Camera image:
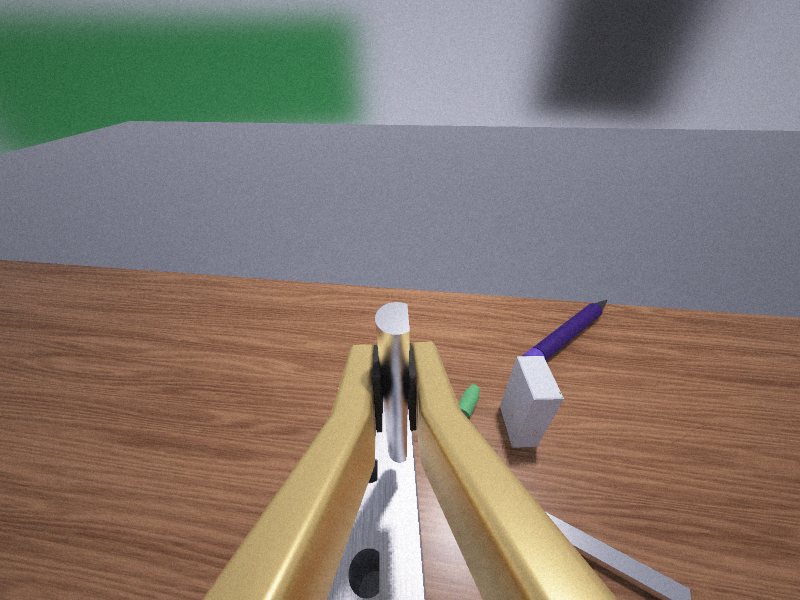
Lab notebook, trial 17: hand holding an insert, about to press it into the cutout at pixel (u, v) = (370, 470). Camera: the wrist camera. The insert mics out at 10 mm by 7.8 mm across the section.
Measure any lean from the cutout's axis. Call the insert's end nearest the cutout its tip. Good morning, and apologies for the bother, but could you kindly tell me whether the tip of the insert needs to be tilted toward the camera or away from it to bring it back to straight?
Toward
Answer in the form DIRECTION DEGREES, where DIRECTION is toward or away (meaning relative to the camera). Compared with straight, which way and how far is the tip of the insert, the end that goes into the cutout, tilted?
away 6
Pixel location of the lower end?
(399, 450)
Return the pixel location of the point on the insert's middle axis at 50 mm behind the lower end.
(398, 396)
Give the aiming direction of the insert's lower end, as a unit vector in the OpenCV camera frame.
[0.01, 0.69, 0.72]
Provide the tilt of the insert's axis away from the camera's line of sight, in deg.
18°
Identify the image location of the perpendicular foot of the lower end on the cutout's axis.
(367, 451)
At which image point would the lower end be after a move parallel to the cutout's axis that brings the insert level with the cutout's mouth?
(400, 469)
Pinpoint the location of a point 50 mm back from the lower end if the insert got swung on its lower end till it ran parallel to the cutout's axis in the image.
(397, 381)
